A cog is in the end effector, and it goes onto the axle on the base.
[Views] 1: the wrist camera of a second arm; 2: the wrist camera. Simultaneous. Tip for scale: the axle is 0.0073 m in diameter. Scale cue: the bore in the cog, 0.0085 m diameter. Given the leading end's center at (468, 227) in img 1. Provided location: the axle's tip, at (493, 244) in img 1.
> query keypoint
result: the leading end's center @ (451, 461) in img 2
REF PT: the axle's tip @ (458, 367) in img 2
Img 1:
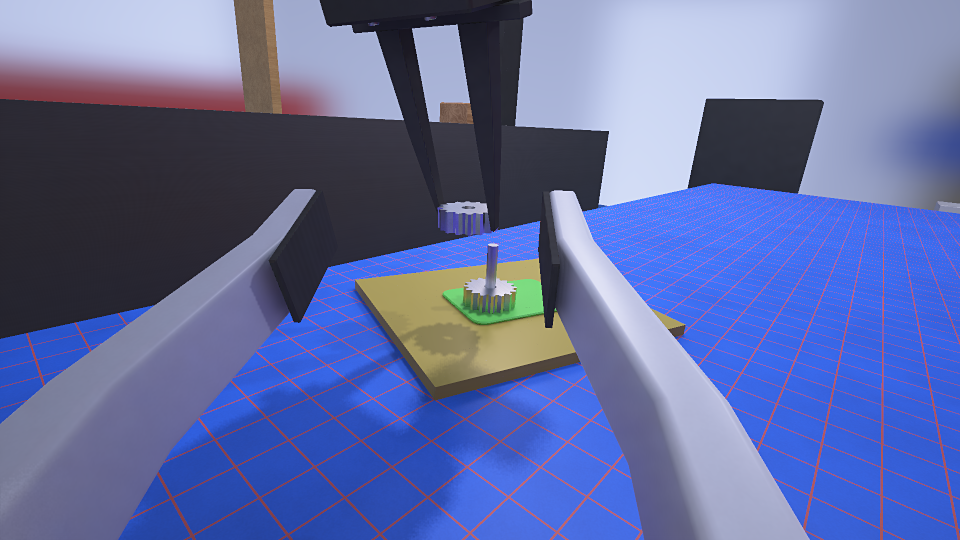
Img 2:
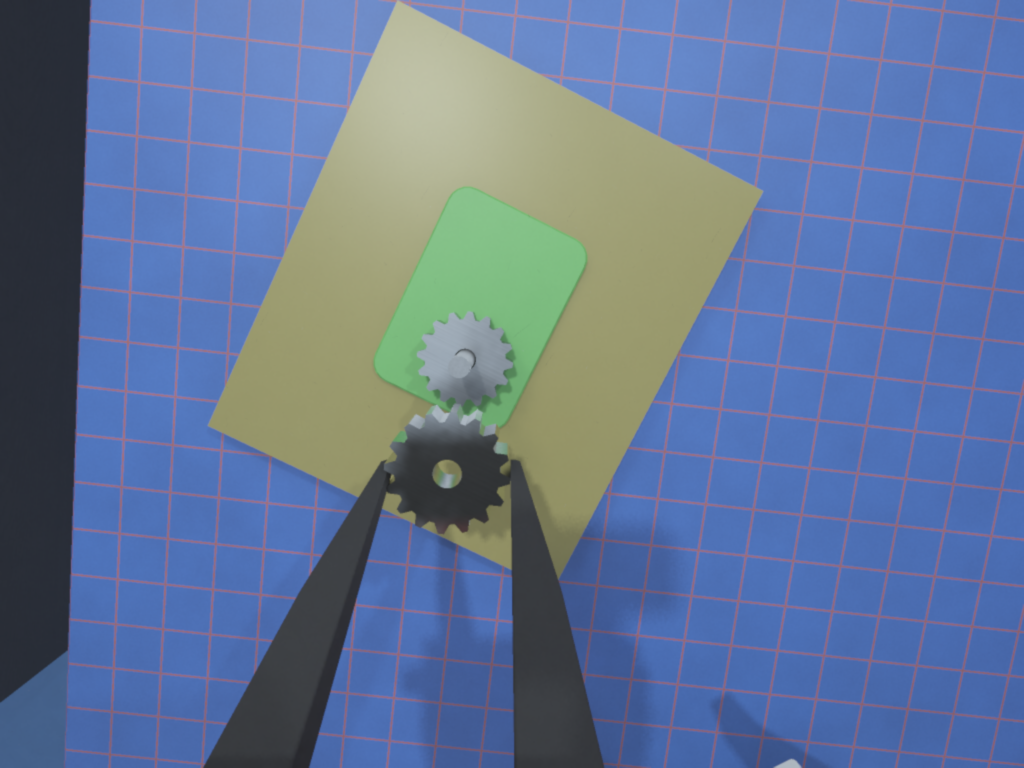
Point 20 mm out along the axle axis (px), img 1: (495, 215)

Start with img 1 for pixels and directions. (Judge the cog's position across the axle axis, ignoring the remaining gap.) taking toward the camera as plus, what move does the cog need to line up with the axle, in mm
-22 mm

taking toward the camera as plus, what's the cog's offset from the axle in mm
+22 mm
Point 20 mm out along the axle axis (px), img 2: (453, 373)
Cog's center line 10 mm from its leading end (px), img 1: (468, 211)
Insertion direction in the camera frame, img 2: [0.00, -0.11, 0.99]

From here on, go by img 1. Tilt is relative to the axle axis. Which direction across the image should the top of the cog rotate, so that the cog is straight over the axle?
Right

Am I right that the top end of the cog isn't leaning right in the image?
Yes

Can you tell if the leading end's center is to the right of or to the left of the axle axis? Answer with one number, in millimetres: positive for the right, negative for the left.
-17
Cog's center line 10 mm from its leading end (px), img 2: (448, 471)
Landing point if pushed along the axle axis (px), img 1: (466, 252)
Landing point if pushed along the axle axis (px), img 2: (455, 449)
